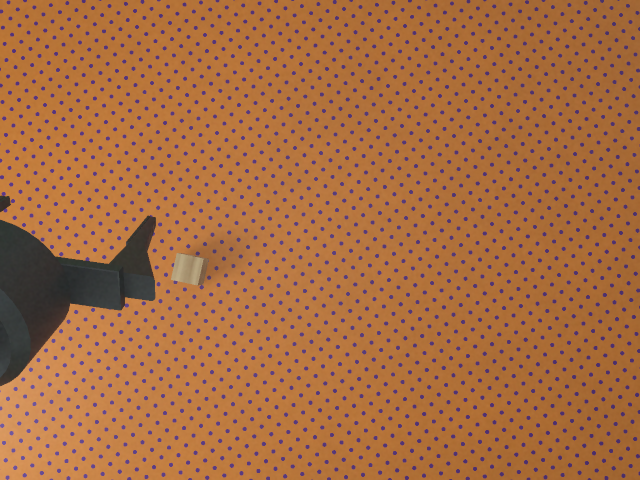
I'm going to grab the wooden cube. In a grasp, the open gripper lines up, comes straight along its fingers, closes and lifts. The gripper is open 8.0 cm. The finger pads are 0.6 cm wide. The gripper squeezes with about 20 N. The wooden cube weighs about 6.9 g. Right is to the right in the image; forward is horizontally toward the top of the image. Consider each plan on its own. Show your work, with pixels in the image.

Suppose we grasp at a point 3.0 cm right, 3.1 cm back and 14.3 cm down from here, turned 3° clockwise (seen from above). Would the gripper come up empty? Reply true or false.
Open fingertips: (142, 254) and (236, 273)
Their height above the table: 1.8 cm
Way in: clear.
The fingers overlap it by 0.7 cm from their tips.
Width at the pads: 2.2 cm
Once gripped, the pads press on it head-on.
Weight: about 6.9 g
Center of mass: (190, 269)
The pads can hold that.
Answer: false

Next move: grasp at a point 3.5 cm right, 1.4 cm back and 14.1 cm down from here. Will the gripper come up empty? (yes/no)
Open fingertips: (147, 236) and (243, 249)
Their height above the table: 2.0 cm
Way in: clear.
Between the pads: nothing. They close 0.5 cm to the side of it.
Answer: yes
